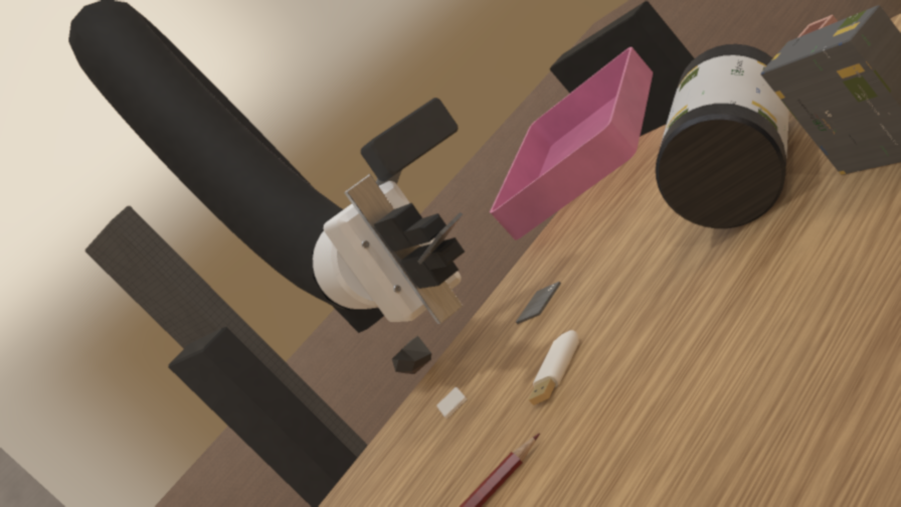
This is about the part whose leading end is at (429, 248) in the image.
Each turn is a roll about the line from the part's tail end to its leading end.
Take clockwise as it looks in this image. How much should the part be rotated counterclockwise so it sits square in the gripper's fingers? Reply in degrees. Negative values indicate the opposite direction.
-19.4
